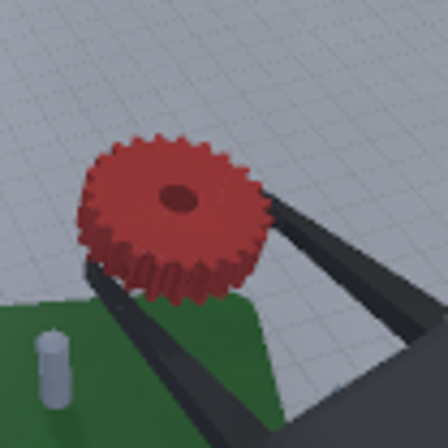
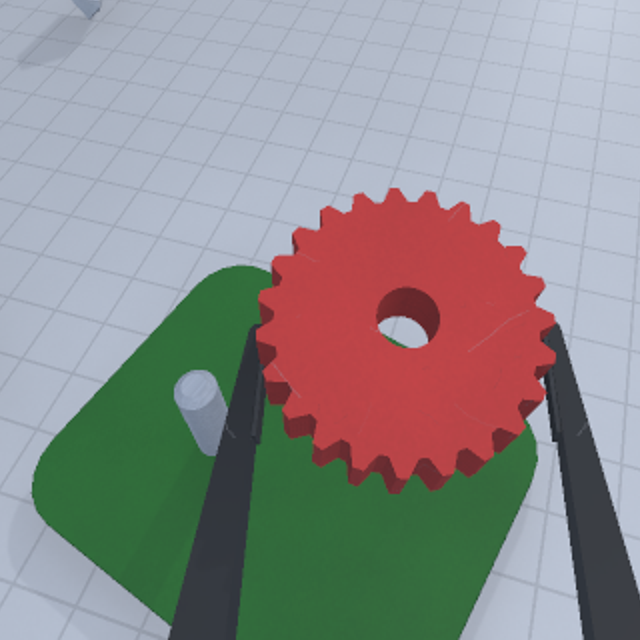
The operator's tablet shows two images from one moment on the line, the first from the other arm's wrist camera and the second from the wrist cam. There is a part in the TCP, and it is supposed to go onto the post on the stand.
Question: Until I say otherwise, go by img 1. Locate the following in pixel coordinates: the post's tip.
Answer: [52, 337]
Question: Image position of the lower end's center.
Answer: [167, 235]
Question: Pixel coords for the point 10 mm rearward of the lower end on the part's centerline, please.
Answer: [176, 207]
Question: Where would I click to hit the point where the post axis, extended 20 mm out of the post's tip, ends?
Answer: [47, 279]
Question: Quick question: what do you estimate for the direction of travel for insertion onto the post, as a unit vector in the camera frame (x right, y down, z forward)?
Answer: [0.06, 0.65, 0.76]
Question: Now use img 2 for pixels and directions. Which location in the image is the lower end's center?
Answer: [399, 344]
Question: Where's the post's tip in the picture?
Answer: [193, 385]
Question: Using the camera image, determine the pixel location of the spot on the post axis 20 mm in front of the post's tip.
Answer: [168, 330]
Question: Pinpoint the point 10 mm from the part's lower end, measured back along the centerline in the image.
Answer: [406, 324]
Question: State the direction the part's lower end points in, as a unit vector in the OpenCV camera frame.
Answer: [-0.09, 0.55, 0.83]
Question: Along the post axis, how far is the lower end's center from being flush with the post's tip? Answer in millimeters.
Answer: 11.9 mm
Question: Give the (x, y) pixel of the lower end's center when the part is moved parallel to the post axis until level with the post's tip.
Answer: [400, 376]
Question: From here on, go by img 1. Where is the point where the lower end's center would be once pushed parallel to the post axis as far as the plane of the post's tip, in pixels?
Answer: [166, 269]
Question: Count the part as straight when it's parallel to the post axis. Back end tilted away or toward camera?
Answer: toward
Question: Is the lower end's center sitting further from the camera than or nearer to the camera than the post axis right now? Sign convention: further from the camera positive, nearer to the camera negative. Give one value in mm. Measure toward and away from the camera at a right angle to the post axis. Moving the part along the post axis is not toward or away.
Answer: 24.1
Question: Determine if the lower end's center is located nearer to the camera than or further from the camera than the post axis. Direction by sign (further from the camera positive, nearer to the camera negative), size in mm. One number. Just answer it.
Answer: 24.1
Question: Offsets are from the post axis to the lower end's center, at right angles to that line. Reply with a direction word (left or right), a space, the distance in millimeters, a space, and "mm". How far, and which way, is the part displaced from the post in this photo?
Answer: right 30.3 mm
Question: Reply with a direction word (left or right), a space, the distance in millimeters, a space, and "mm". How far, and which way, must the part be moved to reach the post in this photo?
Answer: left 30.3 mm
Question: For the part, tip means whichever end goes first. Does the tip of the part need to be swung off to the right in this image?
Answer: Yes.
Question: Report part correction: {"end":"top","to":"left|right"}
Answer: {"end":"top","to":"left"}
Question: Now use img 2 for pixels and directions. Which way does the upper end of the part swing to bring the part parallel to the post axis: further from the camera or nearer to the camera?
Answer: Further
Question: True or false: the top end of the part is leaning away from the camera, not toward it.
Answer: False
